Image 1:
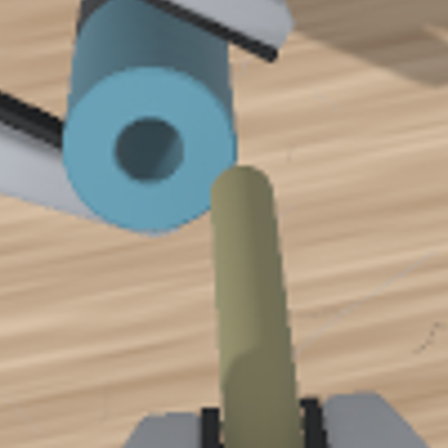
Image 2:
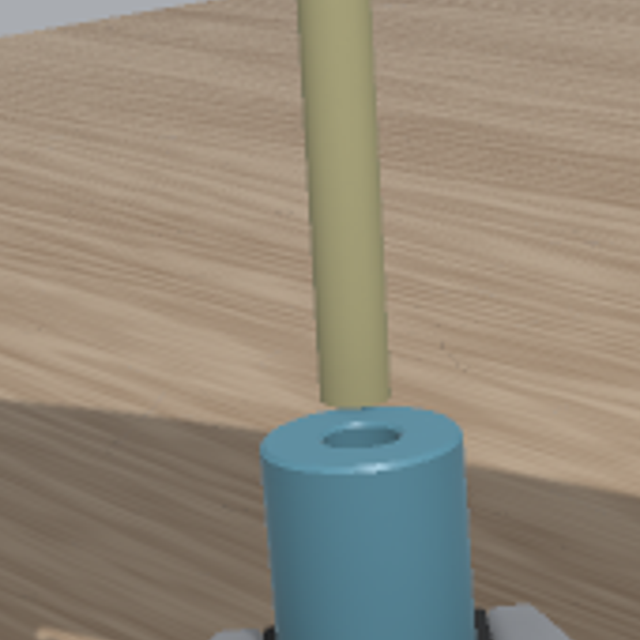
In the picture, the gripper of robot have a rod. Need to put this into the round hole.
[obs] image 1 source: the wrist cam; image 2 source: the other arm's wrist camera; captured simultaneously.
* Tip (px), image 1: [242, 195]
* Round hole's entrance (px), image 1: [150, 151]
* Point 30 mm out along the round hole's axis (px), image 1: [148, 282]
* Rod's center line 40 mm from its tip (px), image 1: [260, 399]
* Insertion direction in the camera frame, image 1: [-0.13, -0.29, 0.95]
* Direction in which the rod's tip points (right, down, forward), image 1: [-0.13, -0.32, 0.94]
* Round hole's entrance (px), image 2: [361, 434]
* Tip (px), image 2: [355, 397]
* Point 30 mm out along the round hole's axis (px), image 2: [329, 19]
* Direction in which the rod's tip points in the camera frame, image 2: [0.03, 0.97, 0.25]
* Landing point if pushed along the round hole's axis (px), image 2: [355, 400]
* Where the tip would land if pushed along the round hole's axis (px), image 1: [241, 194]
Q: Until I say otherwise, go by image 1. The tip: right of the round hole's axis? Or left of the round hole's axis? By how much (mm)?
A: Right, 7.6 mm
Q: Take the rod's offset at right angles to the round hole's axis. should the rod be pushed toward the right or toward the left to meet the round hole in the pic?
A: toward the left
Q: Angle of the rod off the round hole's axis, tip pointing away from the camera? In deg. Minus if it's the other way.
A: -1
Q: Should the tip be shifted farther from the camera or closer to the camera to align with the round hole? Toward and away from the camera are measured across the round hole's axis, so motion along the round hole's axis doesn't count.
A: Closer
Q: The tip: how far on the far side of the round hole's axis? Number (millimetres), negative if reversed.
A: +4.2
